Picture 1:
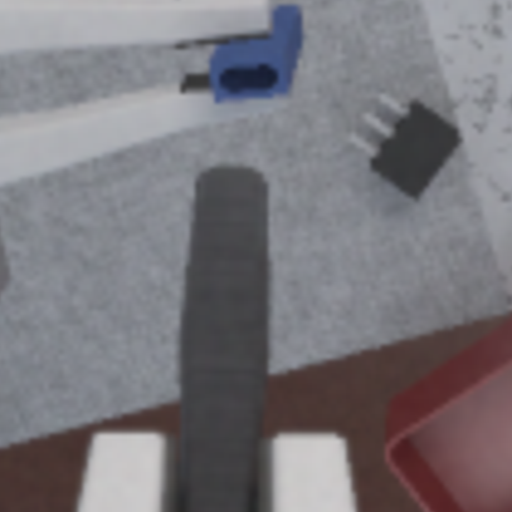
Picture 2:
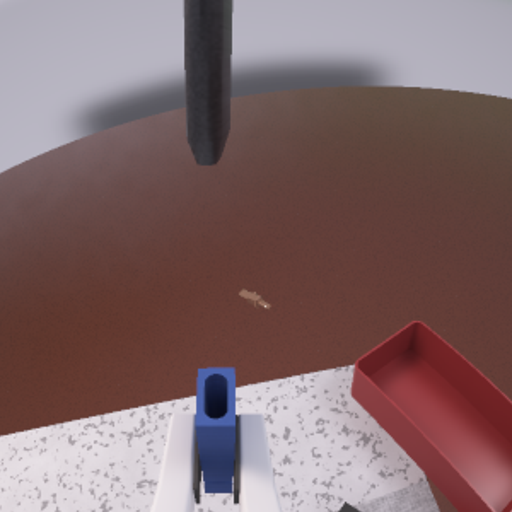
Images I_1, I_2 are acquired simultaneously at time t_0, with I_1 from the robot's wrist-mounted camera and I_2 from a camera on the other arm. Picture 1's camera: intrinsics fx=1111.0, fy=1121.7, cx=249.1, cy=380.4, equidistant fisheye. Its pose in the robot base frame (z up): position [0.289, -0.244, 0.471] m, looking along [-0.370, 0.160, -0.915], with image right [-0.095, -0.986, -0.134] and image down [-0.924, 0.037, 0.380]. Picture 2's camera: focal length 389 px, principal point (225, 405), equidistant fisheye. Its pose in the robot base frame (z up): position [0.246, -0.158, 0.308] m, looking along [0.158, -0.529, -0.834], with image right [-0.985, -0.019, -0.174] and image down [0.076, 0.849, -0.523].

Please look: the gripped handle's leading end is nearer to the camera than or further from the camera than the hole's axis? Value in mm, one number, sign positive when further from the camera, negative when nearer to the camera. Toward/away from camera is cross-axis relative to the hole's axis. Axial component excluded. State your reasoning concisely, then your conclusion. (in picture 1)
Picture 1: leading end at (231, 173), hole at (248, 78)
Picture 2: leading end at (209, 159), hole at (216, 395)
Let g be the gap along the axis, d the offset away from picture 1's camera, and s the offset to the right in picture 1
s ≈ 3.4 mm
In picture 1 it looks 15.9 mm out along the axis: 0.32 g + 0.95 d - 0.02 s = 15.9
In picture 2 it looks 33.7 mm out along the axis: 0.55 g - 0.42 d + 0.72 s = 33.7
Solving: g = 55.4 mm, d = -1.9 mm
=> -1.9
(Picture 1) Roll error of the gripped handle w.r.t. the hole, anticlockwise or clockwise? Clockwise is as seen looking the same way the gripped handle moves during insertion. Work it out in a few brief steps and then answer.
Across its leading end, its midline runs from (211, 173) to (252, 173)
Matched to the hole, that would run from (211, 176) to (252, 170)
So it's rolled about 9° clockwise
=> Clockwise
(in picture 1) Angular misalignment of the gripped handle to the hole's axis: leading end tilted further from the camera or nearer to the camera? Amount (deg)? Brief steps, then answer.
Leading end at (231, 173)
50 mm back along its center line: (225, 318)
If it were straight, that would be at (182, 317)
The difference has a component of 13.5 px nearer to the camera
At about 6.66 px/mm, that's 13.5 / 6.66 = 2.0 mm
Its tail end leans asin(2.0 / 50) = 2° that way, so its leading end points further from the camera
=> 2° further
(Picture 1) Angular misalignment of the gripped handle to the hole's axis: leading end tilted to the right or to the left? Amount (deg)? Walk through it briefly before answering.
Leading end at (231, 173)
50 mm back along its center line: (225, 318)
If it were straight, that would be at (182, 317)
The difference has a component of 41.1 px to the right
At about 7.68 px/mm, that's 41.1 / 7.68 = 5.4 mm
Its tail end leans asin(5.4 / 50) = 6° that way, so its leading end points to the left
=> 6° left
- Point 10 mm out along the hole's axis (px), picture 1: (242, 93)
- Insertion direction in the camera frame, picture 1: [0.12, -0.53, 0.84]
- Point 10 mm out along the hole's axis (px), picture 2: (215, 370)
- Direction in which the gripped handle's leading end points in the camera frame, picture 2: [-0.01, 0.62, 0.78]
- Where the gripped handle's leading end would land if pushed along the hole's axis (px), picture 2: (216, 382)
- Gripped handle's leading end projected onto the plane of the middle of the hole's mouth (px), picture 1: (265, 77)
